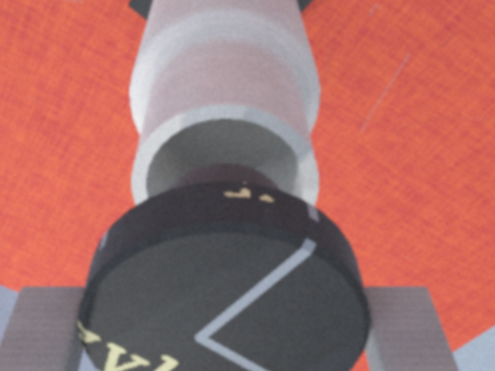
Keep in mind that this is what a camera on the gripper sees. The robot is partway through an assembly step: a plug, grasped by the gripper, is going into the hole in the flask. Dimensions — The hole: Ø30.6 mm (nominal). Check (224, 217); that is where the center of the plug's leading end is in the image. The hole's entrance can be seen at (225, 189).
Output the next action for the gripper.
It's lined up and straight, so slide it straight in.
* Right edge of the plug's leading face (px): (288, 217)
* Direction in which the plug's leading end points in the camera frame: [0.00, -0.63, 0.78]
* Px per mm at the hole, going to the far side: 4.3
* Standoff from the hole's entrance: 9 mm
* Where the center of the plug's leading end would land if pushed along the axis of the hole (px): (224, 189)
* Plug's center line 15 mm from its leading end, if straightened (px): (224, 273)
